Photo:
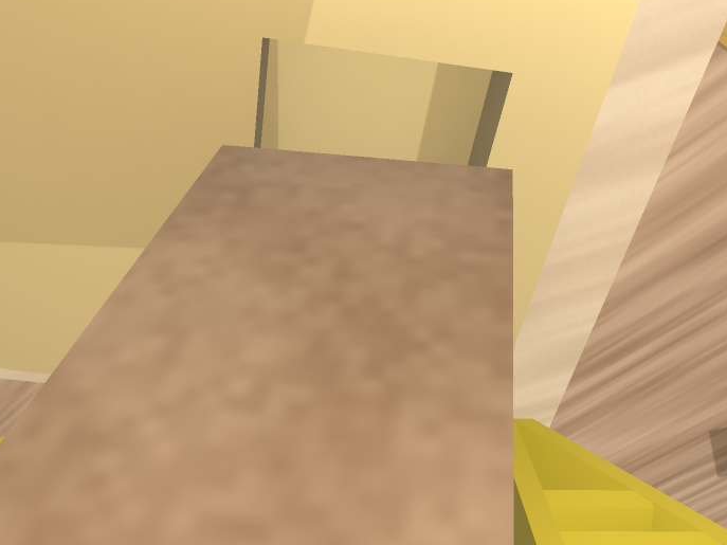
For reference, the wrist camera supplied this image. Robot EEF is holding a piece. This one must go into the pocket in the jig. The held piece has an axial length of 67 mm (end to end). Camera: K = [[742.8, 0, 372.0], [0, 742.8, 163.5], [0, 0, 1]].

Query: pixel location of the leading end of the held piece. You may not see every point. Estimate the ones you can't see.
x=363, y=274
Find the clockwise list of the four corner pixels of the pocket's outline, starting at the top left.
x=262, y=37, x=512, y=73, x=459, y=262, x=246, y=237
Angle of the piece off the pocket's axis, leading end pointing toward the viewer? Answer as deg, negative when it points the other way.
-4
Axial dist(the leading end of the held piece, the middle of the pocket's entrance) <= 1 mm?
No
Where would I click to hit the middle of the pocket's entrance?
x=370, y=161
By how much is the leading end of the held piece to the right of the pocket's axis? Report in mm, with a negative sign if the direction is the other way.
-1
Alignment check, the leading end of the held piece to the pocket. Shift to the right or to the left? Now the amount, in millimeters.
1 mm right
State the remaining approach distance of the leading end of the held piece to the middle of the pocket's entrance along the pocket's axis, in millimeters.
22 mm
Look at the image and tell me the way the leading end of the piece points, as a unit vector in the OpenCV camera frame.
[0.16, -0.47, 0.86]
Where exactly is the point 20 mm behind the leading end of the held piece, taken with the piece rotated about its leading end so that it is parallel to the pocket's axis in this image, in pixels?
x=360, y=434
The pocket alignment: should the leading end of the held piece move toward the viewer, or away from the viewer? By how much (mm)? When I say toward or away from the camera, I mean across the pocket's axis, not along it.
0 mm
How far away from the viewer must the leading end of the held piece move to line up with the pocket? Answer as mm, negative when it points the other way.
0
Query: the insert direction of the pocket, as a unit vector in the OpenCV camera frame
[0.00, -0.54, 0.84]
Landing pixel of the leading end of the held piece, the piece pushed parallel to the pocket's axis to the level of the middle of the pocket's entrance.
x=365, y=162
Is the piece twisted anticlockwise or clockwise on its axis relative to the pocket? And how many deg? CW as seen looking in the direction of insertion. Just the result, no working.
9 degrees anticlockwise
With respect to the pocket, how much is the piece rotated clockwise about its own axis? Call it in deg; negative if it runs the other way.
-9
